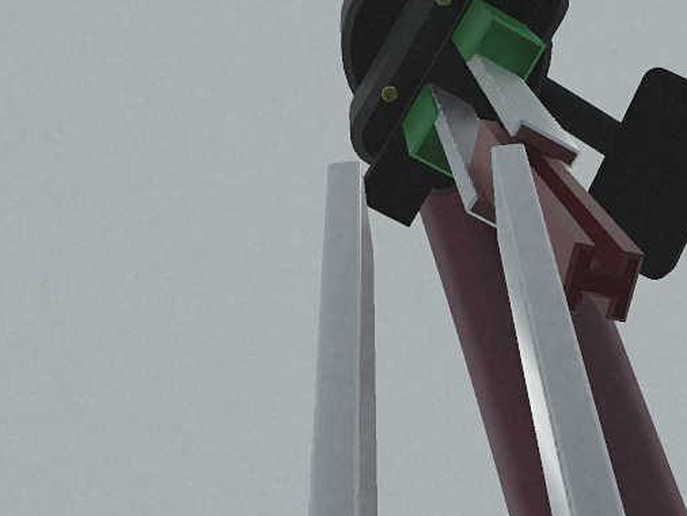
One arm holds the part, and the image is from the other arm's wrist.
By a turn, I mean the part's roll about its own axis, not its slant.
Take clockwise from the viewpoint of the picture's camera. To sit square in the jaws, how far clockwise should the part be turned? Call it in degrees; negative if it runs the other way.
17
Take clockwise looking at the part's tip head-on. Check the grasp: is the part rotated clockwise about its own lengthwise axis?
no
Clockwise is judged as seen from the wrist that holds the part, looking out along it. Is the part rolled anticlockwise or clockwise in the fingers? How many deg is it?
17 deg clockwise
